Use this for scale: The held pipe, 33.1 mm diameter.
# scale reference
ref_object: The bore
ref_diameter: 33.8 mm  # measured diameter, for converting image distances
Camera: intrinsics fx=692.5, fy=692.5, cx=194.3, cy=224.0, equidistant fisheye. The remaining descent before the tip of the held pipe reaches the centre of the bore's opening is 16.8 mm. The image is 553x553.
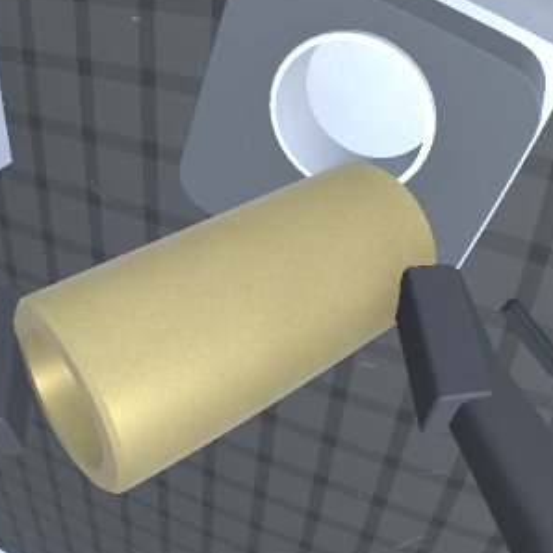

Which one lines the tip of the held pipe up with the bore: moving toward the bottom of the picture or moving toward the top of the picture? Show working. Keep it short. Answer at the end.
Tip at (369,241), bore at (348,117)
Gap along the axis ≈ 16.8 mm
Pushed straight in, it lands at (391,204)
Its miss has a component of 75.1 px toward the bottom of the picture
Scale that way ≈ 4.2 px/mm
Offset = 75.1 / 4.2 = 17.9 mm
Final answer: Up
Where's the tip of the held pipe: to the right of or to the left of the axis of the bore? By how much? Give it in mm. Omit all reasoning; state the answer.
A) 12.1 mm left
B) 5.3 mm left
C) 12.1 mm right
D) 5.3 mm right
C
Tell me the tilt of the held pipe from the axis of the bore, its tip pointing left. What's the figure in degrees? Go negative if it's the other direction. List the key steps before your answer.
Tip at (369,241)
50 mm back along its center line: (163,349)
If it were straight, that would be at (265,403)
The difference has a component of 123.1 px left
At about 6.19 px/mm, that's 123.1 / 6.19 = 19.9 mm
Its rear end leans asin(19.9 / 50) = 23° that way, so its tip points right
Final answer: -23
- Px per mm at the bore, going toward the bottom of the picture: 4.4
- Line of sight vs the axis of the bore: 27 degrees
